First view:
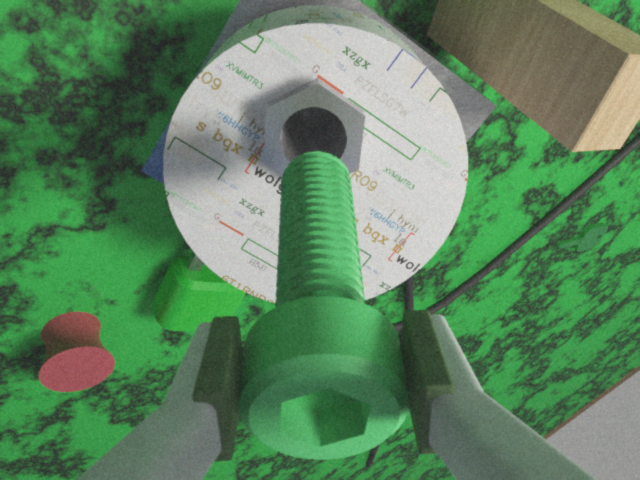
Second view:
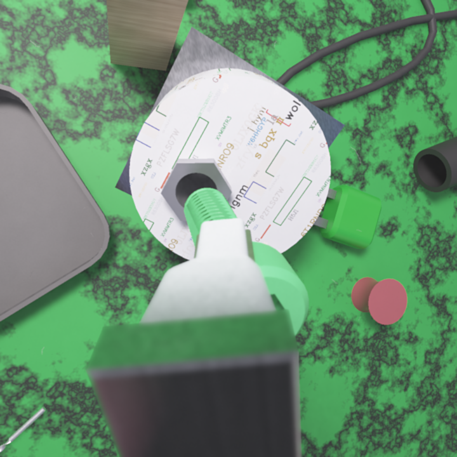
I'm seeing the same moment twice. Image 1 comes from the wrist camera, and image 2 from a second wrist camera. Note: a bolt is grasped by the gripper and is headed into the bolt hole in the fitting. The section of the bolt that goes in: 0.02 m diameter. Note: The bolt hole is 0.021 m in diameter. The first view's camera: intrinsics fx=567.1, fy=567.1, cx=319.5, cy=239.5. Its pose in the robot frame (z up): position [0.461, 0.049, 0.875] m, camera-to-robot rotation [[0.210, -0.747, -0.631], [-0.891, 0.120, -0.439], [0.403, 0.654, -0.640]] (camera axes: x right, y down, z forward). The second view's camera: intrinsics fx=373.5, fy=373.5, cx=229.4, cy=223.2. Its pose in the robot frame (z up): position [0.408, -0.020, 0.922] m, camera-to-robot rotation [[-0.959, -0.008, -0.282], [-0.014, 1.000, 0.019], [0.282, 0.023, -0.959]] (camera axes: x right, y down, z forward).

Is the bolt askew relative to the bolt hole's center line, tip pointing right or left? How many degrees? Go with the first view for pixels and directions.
0°
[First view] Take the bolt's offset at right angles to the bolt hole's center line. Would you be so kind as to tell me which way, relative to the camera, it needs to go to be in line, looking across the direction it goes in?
Toward the camera
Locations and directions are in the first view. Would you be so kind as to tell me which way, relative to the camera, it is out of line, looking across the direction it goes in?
Away from the camera
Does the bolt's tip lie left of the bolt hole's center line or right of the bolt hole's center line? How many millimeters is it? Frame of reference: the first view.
right, 0.4 mm
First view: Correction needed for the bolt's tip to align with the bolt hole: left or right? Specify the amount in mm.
left, 0.4 mm
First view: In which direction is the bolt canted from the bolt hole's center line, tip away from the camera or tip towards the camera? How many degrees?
towards, 10°
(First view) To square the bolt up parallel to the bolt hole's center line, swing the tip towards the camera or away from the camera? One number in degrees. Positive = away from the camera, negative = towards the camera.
10
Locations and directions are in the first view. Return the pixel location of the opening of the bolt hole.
(313, 140)
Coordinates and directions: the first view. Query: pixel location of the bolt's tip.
(316, 180)
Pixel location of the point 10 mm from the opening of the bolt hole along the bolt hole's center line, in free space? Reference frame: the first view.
(313, 150)
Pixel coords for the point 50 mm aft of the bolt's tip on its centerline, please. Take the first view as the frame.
(320, 305)
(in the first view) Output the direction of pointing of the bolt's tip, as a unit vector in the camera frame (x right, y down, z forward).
[-0.02, -0.63, 0.78]
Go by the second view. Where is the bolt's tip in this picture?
(205, 207)
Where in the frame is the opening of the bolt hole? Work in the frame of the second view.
(196, 192)
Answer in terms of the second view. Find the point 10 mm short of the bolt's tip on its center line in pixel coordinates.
(210, 216)
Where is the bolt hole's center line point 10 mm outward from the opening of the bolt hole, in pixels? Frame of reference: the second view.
(195, 200)
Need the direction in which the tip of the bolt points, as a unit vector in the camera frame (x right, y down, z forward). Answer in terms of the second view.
[-0.23, -0.42, 0.88]
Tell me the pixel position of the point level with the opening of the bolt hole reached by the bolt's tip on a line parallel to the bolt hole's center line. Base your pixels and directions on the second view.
(206, 190)
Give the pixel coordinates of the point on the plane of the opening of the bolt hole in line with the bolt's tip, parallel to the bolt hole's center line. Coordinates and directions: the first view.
(315, 154)
